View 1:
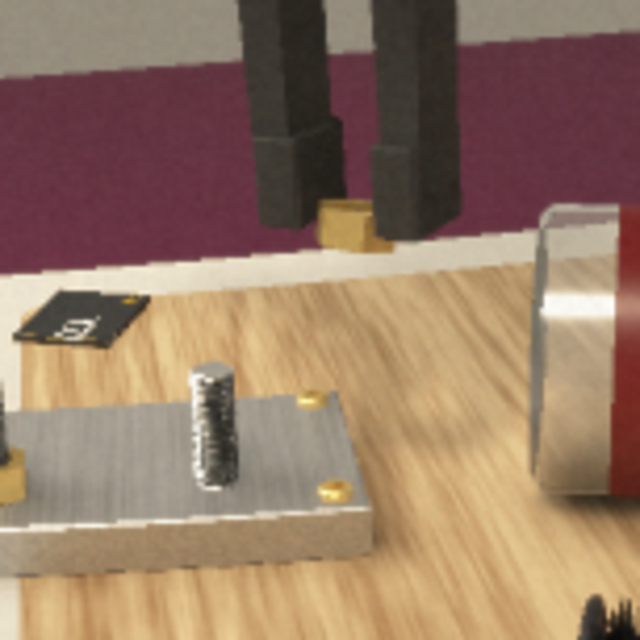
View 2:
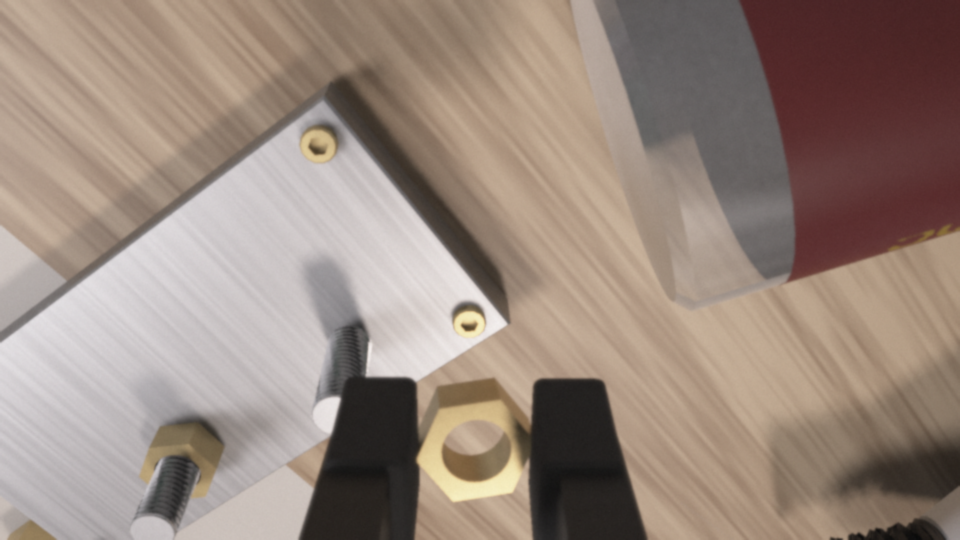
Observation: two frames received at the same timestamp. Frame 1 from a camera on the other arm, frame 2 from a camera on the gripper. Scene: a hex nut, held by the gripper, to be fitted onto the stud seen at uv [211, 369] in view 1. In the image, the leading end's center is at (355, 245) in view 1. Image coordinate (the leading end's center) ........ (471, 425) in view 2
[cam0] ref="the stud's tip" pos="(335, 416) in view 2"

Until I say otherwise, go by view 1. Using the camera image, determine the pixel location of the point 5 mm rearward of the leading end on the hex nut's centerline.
(358, 217)
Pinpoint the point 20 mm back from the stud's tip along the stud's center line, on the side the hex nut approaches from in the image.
(206, 263)
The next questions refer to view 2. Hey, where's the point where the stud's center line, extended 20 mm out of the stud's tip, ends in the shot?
(318, 504)
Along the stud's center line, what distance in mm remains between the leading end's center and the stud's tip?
22 mm
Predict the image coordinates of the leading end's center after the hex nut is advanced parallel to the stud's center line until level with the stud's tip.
(468, 337)
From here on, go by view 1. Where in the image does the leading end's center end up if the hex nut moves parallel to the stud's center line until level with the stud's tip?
(357, 361)
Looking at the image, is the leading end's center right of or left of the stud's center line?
Right
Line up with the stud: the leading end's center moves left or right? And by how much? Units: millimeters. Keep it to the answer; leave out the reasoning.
Left, 26 mm
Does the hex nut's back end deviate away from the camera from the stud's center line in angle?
Yes
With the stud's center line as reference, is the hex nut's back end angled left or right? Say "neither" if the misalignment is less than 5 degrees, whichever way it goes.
Right
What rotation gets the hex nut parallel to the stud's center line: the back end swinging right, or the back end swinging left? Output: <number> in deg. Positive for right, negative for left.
-8
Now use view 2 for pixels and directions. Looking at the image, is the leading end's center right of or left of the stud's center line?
Right
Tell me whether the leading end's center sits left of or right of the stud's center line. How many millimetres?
Right, 19 mm
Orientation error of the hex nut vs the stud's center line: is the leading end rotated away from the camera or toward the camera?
Away
